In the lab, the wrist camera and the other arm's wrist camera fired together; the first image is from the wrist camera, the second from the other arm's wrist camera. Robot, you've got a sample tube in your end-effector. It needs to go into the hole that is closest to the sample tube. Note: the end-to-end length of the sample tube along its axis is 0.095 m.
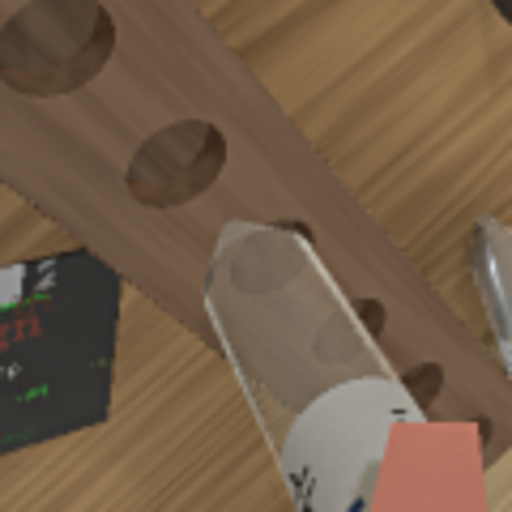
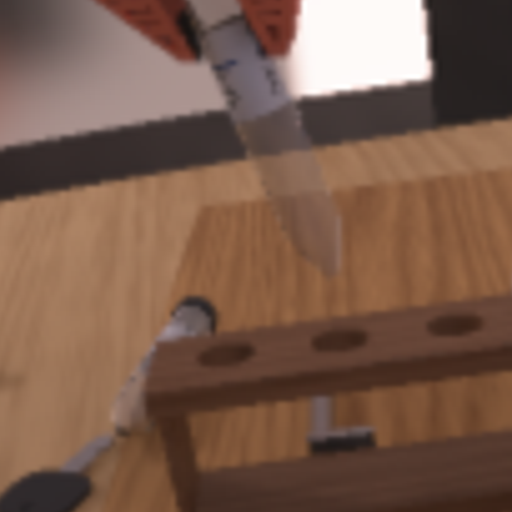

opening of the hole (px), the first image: (178, 164)
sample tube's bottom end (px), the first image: (234, 232)
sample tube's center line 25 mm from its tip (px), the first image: (288, 329)
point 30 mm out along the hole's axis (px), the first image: (263, 291)
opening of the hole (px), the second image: (340, 339)
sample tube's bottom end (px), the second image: (333, 274)
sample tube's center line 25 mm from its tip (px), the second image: (295, 187)
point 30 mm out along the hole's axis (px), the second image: (325, 231)
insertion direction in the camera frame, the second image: [0.10, 0.93, 0.35]
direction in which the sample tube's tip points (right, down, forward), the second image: [0.35, 0.86, 0.37]
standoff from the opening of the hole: 17.9 mm
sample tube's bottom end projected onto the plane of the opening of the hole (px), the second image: (342, 338)
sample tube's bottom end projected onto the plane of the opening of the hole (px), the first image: (185, 161)

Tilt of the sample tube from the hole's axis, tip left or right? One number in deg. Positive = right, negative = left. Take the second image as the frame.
14.8

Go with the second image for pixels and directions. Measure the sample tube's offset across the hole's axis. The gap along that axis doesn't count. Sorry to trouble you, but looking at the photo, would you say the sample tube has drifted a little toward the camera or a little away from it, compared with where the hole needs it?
away

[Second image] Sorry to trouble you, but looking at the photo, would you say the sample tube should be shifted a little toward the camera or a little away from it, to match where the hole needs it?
toward
